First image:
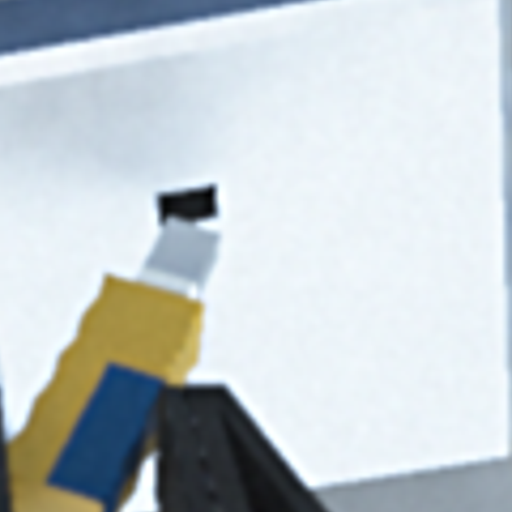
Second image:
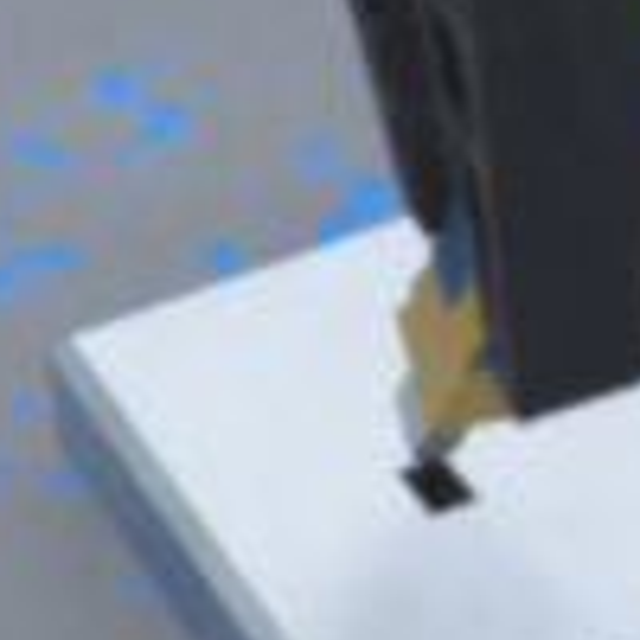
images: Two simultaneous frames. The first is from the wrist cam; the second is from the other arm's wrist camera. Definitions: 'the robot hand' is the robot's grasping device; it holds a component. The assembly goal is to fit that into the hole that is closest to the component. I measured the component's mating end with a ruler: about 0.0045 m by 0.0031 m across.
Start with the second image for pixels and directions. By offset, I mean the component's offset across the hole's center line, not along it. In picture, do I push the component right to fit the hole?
Yes

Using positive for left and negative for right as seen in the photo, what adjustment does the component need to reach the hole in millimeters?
-0.9 mm

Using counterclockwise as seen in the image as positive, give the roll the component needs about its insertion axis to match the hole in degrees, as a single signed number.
11

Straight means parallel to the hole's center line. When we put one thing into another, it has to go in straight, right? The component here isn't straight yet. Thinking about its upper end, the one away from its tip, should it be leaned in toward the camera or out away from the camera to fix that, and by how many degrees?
Out away from the camera, 25 degrees.

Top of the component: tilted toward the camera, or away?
Toward

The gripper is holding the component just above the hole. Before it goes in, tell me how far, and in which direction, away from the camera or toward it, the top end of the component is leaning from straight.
25 degrees, toward the camera

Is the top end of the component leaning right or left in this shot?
Right.

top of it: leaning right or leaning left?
right

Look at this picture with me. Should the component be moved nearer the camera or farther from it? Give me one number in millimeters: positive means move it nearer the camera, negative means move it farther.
-0.8 mm

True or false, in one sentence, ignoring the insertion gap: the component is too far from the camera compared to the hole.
False, it is not too far from the camera.

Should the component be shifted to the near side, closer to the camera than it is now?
No
